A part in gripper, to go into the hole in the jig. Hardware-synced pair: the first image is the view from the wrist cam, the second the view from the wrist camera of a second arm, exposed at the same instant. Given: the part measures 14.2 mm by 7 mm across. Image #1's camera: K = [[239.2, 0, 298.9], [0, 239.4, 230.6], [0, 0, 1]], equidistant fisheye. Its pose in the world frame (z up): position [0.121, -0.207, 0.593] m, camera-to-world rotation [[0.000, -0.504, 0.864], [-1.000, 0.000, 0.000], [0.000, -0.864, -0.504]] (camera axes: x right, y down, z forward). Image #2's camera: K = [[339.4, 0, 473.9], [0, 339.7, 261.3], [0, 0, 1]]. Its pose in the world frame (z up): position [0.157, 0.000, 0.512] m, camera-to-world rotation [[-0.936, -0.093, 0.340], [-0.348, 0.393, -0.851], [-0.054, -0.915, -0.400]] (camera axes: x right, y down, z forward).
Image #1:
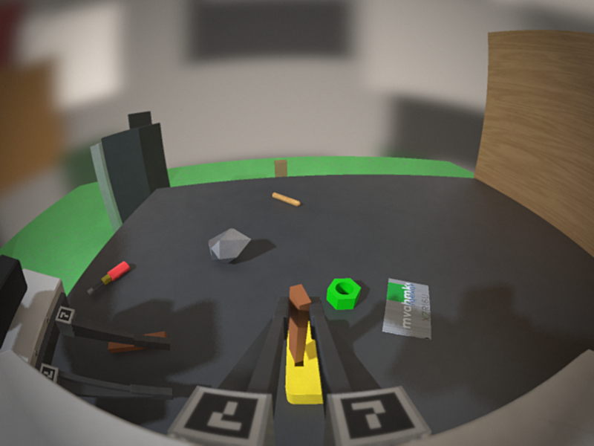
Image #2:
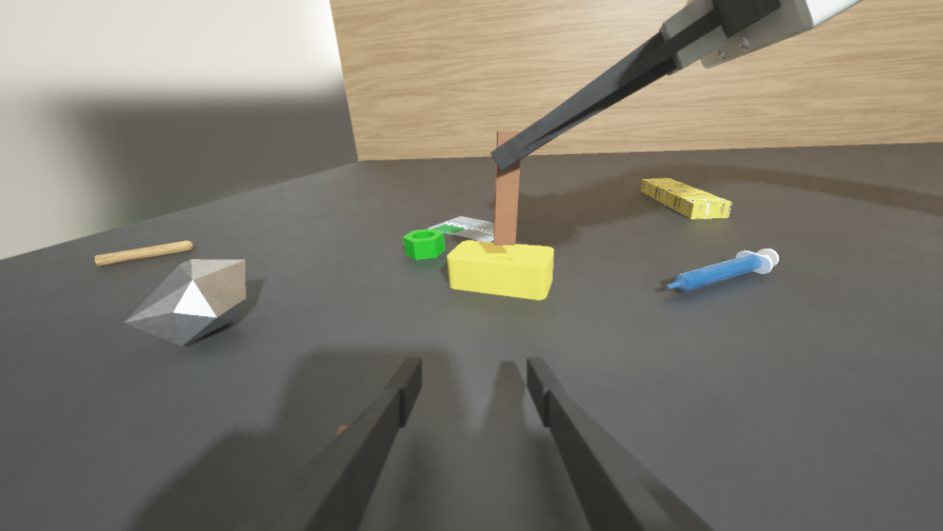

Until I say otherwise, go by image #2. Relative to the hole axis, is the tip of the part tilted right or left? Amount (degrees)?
Left, 4°

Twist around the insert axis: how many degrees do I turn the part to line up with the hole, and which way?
21°, clockwise

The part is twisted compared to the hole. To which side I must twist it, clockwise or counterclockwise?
Clockwise

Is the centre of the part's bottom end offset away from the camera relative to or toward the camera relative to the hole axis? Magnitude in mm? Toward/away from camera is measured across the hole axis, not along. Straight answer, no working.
Toward, 3.0 mm

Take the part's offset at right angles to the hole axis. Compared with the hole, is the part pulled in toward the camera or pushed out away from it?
Pulled in

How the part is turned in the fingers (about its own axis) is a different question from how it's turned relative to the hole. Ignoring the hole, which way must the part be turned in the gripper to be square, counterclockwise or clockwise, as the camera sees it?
It must be turned clockwise in the gripper.

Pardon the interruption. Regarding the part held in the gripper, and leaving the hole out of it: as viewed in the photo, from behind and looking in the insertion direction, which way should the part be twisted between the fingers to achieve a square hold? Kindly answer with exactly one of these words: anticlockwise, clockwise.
clockwise
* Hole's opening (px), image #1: (299, 358)
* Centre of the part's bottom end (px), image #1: (296, 354)
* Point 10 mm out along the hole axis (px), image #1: (299, 352)
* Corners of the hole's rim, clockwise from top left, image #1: (294, 351), (303, 351), (304, 366), (294, 366)
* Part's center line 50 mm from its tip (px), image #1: (298, 316)
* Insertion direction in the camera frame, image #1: [0.00, 0.86, 0.50]
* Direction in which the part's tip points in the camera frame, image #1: [-0.04, 0.84, 0.55]
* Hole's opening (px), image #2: (502, 257)
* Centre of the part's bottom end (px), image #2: (504, 243)
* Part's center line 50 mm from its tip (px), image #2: (507, 166)
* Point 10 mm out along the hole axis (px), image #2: (502, 243)
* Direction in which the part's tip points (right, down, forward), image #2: [-0.01, 0.92, 0.38]
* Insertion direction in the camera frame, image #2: [0.05, 0.91, 0.40]
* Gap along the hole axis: 11.1 mm
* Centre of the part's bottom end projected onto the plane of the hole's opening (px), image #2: (504, 259)
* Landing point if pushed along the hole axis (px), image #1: (296, 360)

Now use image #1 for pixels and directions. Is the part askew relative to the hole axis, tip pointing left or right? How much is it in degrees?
Left, 2°

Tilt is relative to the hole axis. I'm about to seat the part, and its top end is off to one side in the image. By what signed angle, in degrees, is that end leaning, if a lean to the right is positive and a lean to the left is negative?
2°

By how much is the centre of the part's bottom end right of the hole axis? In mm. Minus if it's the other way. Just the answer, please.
-2.5

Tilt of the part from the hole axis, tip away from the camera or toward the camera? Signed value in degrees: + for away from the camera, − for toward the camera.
3
